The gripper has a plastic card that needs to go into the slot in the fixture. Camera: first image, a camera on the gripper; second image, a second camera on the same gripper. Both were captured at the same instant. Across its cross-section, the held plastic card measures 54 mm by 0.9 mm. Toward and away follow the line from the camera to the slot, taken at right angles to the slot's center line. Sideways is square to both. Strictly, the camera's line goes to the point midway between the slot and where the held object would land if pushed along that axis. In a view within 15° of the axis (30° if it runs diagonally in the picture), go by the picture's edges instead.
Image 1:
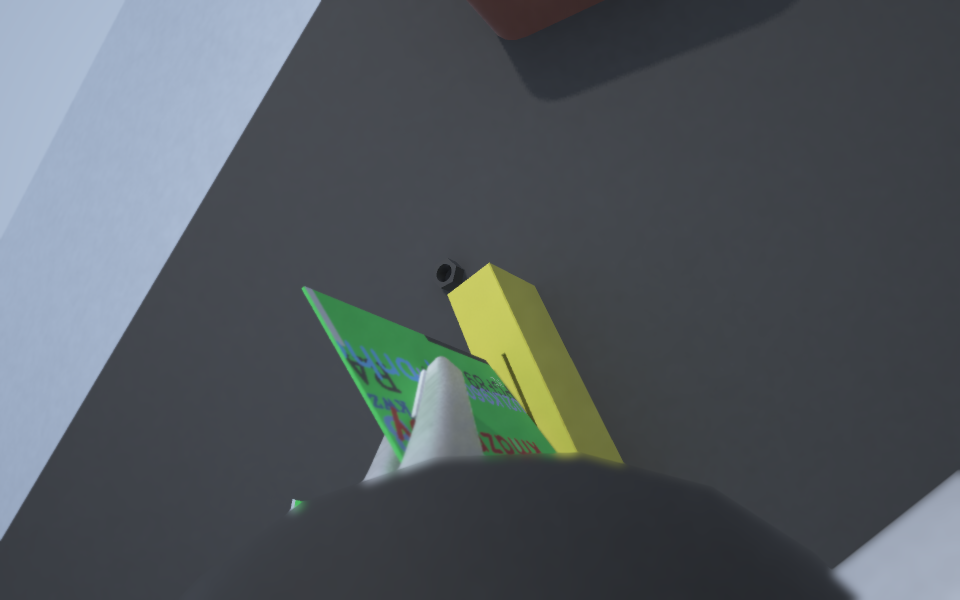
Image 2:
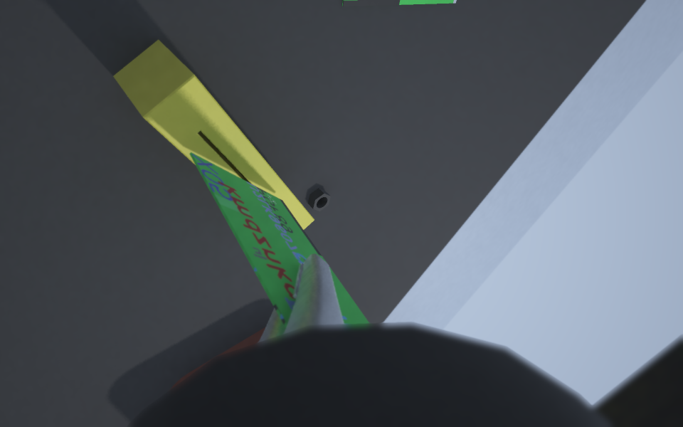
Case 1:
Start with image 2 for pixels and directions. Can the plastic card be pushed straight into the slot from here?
Not yet. Swing the plastic card's rear end 6 degrees right, pivoting on its tip. Roll it 14 degrees clockwise, as seen from its rear end. Move the plastic card 0.8 mm right and 1.2 mm closer to the camera. Then guide it straight in.

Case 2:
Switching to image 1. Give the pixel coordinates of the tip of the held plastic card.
[529, 419]

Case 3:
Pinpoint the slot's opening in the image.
[533, 424]

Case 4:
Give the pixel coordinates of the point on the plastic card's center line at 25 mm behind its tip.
[493, 409]

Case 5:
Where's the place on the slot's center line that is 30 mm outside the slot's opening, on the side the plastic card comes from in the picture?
[482, 418]

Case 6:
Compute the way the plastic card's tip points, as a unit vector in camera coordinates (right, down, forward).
[0.49, 0.28, 0.82]

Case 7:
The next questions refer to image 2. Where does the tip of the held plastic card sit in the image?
[241, 179]

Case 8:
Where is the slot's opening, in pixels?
[238, 173]

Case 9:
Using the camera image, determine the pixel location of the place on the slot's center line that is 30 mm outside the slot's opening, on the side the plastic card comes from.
[274, 213]

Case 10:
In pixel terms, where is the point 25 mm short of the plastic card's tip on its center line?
[266, 218]

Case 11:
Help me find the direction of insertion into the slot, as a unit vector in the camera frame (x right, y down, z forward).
[-0.60, -0.58, 0.56]

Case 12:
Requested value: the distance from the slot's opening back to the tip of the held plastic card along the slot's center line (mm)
3.1

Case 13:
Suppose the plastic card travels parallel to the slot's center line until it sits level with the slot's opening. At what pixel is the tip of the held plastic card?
[238, 175]

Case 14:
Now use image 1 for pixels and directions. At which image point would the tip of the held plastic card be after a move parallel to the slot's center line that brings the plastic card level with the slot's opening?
[534, 419]

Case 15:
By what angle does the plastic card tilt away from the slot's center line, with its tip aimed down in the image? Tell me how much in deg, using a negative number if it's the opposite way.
3

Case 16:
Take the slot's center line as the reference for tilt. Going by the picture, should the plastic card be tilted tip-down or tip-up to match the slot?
tip-up
